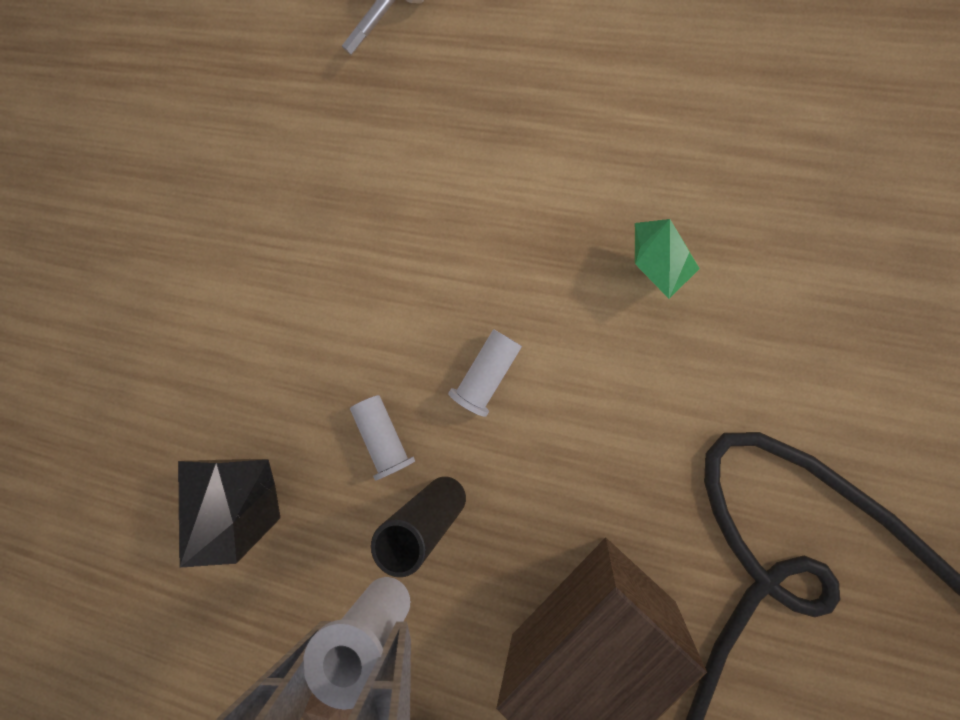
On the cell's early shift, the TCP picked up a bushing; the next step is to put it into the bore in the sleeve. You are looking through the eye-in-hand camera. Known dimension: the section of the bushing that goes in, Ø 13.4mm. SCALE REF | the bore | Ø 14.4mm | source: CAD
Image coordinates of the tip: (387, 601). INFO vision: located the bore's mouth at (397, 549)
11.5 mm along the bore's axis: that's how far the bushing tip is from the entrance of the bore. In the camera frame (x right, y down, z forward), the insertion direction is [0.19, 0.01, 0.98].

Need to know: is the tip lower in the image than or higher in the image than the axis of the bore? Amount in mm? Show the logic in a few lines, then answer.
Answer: Tip at (387, 601), bore at (397, 549)
Gap along the axis ≈ 11.5 mm
Pushed straight in, it lands at (401, 583)
Its miss has a component of 33.6 px toward the bottom of the picture
Scale that way ≈ 3.27 px/mm
Offset = 33.6 / 3.27 = 10.3 mm
Answer: 10.3 mm lower
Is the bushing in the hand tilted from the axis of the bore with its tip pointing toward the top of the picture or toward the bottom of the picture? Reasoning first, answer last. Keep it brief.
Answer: Tip at (387, 601)
30 mm back along its center line: (344, 662)
If it were straight, that would be at (336, 667)
The difference has a component of 5.3 px toward the top of the picture
At about 4.56 px/mm, that's 5.3 / 4.56 = 1.2 mm
Its back end leans asin(1.2 / 30) = 2° that way, so its tip points toward the bottom of the picture
Answer: down
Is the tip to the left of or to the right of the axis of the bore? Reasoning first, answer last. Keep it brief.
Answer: Tip at (387, 601), bore at (397, 549)
Gap along the axis ≈ 11.5 mm
Pushed straight in, it lands at (401, 583)
Its miss has a component of 4.2 px right
Scale that way ≈ 3.11 px/mm
Offset = 4.2 / 3.11 = 1.4 mm
Answer: right
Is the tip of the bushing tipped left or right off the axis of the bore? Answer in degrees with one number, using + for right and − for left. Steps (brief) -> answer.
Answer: Tip at (387, 601)
30 mm back along its center line: (344, 662)
If it were straight, that would be at (336, 667)
The difference has a component of 8.6 px right
At about 4.24 px/mm, that's 8.6 / 4.24 = 2.0 mm
Its back end leans asin(2.0 / 30) = 4° that way, so its tip points left
Answer: -4
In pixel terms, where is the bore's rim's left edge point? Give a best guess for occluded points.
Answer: (375, 547)
